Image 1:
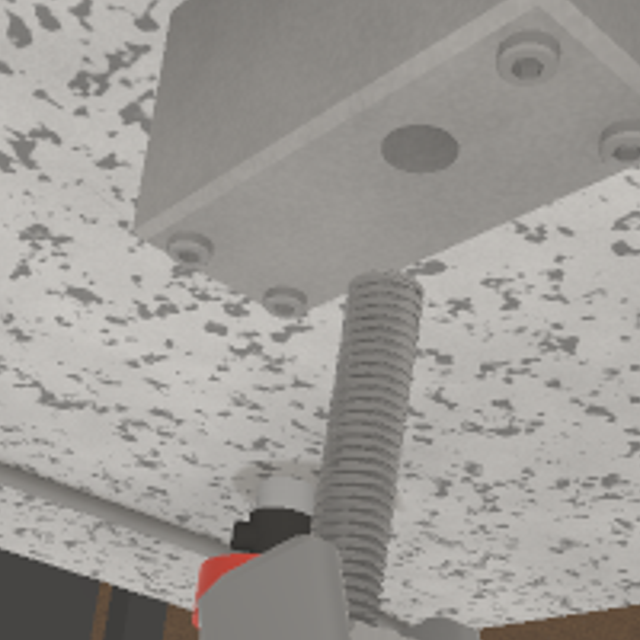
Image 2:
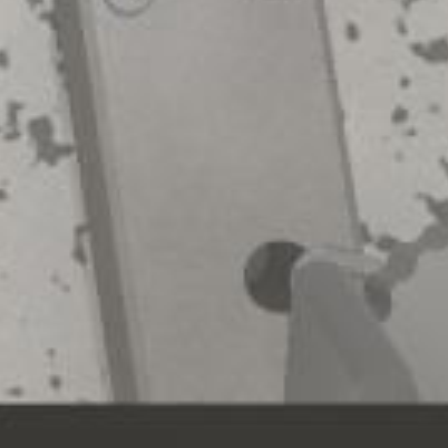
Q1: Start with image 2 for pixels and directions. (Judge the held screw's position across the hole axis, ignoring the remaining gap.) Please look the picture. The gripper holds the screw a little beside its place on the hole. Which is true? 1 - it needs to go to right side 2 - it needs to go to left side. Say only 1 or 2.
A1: 2
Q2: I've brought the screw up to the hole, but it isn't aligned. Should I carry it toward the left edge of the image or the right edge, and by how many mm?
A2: The left edge, 1.1 mm
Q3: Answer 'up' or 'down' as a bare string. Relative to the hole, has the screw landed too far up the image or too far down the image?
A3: up
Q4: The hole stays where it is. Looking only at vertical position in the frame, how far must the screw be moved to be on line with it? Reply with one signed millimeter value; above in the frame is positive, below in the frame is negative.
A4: -1.3 mm
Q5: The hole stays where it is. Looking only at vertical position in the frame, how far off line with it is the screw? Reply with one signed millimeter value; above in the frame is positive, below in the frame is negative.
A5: +1.3 mm
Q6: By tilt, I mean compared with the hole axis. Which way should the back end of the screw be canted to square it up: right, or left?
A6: It should be canted left.
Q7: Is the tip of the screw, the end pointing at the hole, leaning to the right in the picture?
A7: No
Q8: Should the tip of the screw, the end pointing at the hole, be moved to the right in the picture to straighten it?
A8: Yes
